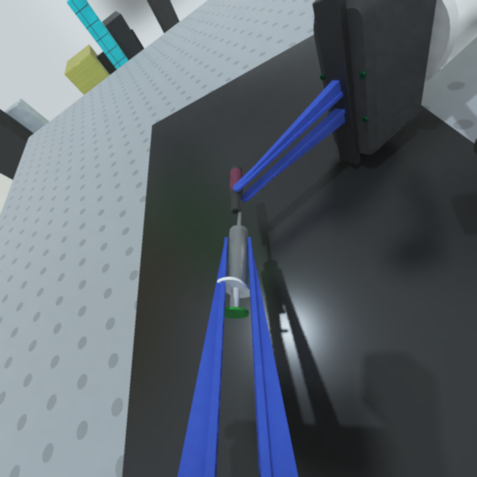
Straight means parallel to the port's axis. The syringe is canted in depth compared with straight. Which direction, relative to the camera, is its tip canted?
Away from the camera
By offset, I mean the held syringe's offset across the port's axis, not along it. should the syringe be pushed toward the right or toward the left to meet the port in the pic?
toward the left
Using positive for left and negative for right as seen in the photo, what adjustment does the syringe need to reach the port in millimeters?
+3 mm
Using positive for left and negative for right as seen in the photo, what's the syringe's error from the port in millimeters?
-3 mm
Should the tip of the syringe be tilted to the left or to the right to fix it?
The tip should be tilted to the left.
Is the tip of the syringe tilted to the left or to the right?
The tip is tilted to the right.
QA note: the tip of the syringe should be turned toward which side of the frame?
Left
